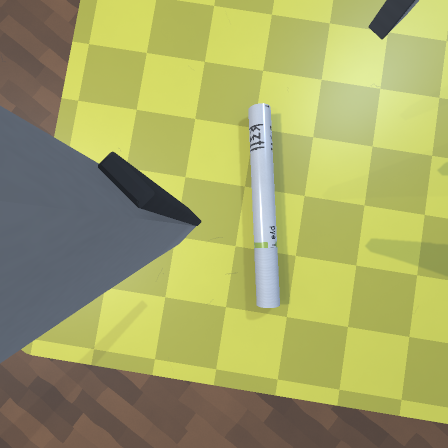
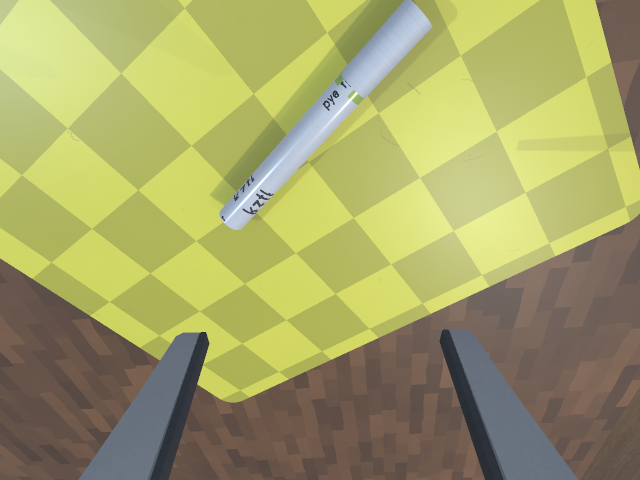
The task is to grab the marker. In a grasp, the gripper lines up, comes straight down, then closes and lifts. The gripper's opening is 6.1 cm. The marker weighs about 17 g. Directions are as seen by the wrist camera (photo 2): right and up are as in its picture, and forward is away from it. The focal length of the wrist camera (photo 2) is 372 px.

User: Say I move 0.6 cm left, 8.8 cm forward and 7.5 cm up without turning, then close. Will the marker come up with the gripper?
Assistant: No

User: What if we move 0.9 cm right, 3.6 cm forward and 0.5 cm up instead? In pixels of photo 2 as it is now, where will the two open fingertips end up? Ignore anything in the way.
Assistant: [264, 297] and [434, 295]

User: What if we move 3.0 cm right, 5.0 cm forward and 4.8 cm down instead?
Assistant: [321, 424] and [474, 422]
